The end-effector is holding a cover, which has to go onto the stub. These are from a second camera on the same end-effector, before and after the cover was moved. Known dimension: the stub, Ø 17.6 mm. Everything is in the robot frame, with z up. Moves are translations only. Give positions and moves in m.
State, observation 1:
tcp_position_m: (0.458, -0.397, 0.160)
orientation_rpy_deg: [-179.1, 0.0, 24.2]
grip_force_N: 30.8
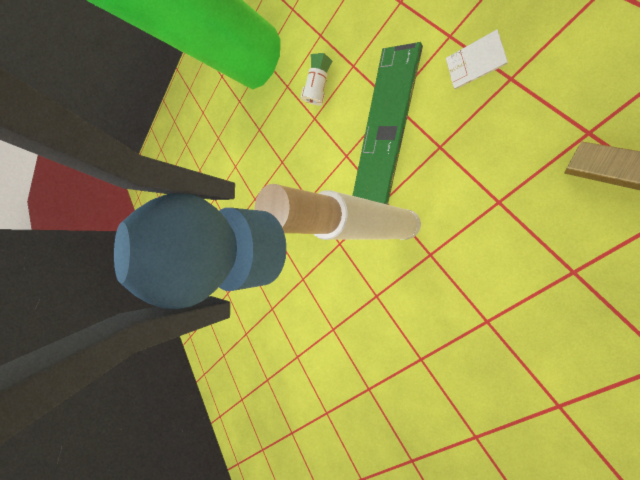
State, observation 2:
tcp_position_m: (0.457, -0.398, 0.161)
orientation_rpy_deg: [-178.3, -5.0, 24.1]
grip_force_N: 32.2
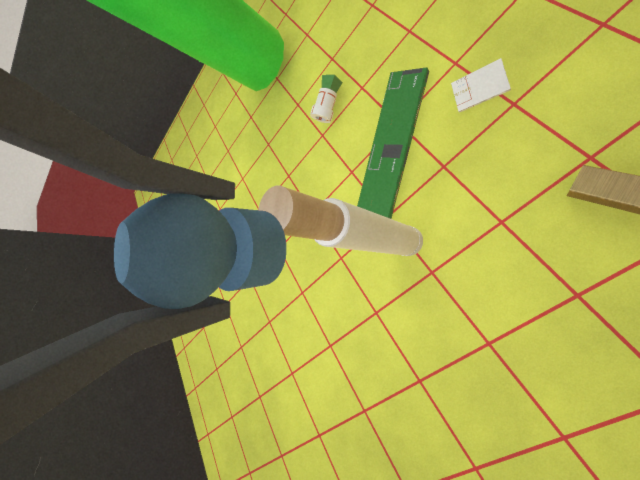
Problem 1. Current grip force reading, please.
32.2 N
